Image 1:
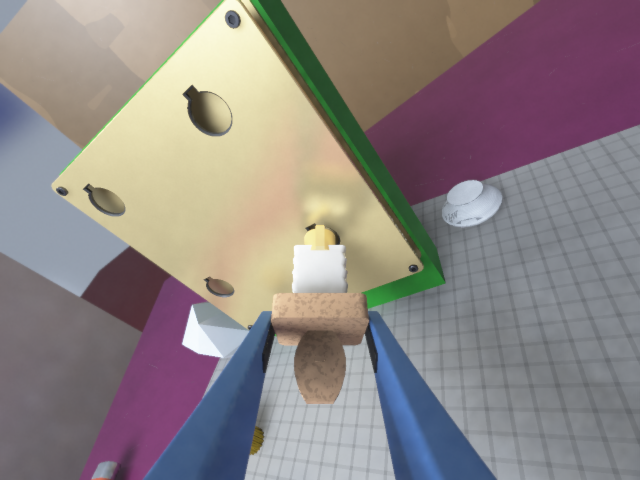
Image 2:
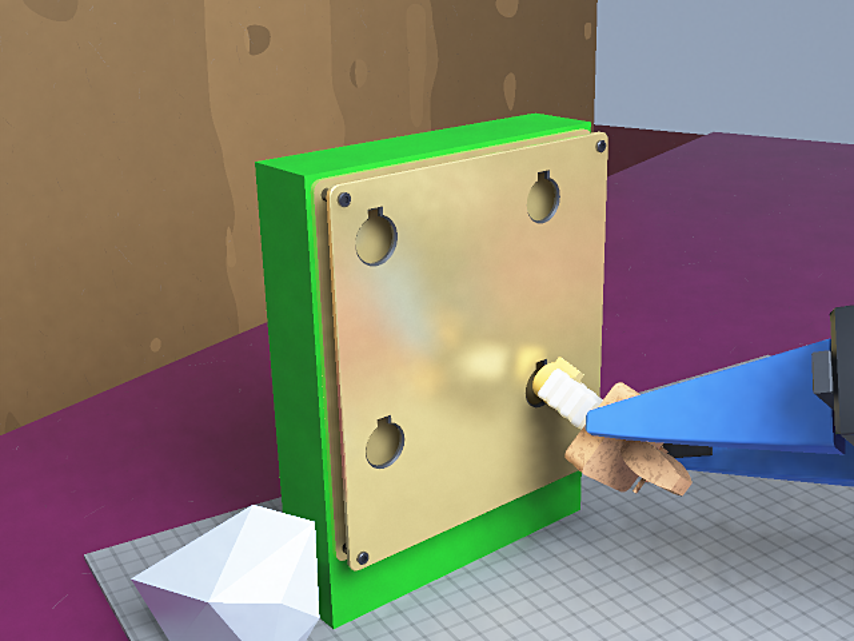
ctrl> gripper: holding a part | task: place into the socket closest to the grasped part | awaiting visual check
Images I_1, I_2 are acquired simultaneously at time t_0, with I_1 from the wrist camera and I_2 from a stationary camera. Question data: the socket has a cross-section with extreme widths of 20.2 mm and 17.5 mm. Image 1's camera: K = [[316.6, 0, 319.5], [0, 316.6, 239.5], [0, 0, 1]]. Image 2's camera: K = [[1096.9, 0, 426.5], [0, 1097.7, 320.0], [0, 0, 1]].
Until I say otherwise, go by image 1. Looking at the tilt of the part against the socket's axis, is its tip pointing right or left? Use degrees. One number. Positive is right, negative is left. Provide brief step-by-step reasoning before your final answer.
Tip at [319, 237]
50 mm back along its center line: [319, 327]
If it were straight, that would be at [309, 314]
The difference has a component of 12.3 px right
At about 2.28 px/mm, that's 12.3 / 2.28 = 5.4 mm
Its rear end leans asin(5.4 / 50) = 6° that way, so its tip points left
Answer: -6
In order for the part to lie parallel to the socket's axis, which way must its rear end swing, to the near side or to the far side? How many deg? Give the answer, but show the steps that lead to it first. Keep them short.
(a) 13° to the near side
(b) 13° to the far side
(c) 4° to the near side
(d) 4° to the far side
If it were straight, the part would be seen about 42° from end-on
It's seen about 55° from end-on
Its rear end leans 55 - 42 = 13° to the far side, so its tip points to the near side
Answer: a
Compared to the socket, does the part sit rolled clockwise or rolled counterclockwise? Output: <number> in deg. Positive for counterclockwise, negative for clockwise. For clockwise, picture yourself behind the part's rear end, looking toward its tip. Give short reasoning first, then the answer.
Across its tip, its midline runs from [305, 237] to [334, 237]
Matched to the socket, that would run from [308, 241] to [332, 231]
So it's rolled about 36° clockwise
Answer: -36
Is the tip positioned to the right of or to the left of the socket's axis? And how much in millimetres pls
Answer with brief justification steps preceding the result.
Tip at [319, 237], socket at [323, 240]
Gap along the axis ≈ 2.1 mm
Pushed straight in, it lands at [320, 234]
Its miss has a component of 3.4 px left
Scale that way ≈ 1.81 px/mm
Offset = 3.4 / 1.81 = 1.9 mm
Answer: left, 1.9 mm
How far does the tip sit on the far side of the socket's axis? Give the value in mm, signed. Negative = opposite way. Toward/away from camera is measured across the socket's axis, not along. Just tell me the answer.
-3.9
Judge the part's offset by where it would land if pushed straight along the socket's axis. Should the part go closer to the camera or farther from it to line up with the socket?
Farther
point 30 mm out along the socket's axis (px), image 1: [317, 281]
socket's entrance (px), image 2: [541, 386]
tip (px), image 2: [546, 378]
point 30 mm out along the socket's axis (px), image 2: [592, 408]
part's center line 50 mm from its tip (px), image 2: [626, 442]
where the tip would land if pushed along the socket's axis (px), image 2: [543, 377]
